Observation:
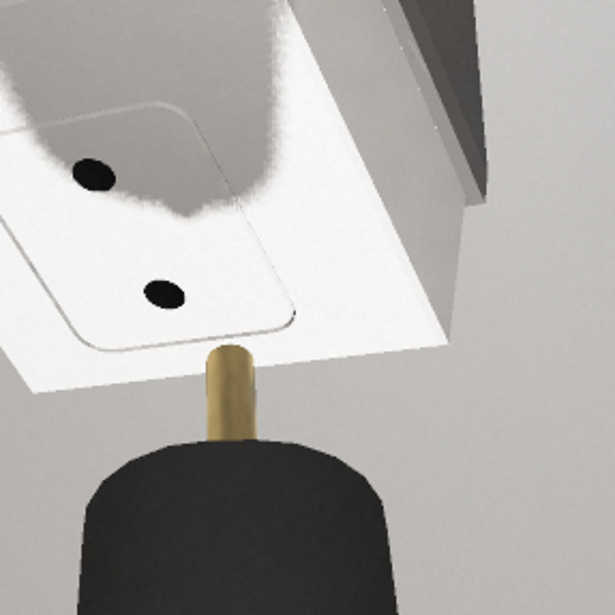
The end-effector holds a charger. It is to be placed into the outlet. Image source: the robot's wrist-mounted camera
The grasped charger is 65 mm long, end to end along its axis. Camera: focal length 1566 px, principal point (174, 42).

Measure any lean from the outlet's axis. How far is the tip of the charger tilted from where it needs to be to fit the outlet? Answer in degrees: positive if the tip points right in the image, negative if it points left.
-10.6°
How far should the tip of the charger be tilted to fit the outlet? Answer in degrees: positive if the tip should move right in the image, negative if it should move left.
+10.6°
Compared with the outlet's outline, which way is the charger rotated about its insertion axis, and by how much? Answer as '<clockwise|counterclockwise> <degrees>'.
clockwise 21.5
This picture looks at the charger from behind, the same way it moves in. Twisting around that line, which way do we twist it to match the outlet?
Counterclockwise.
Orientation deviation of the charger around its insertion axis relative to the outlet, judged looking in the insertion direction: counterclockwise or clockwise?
clockwise
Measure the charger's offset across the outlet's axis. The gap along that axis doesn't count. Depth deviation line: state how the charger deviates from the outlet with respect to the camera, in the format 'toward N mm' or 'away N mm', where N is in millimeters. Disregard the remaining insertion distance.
toward 8.3 mm
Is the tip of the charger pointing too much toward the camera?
No
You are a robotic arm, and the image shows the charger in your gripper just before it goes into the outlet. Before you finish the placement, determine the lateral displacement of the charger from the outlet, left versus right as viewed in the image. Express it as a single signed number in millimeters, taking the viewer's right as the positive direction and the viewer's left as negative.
+15.5 mm
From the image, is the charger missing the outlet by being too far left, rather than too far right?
No
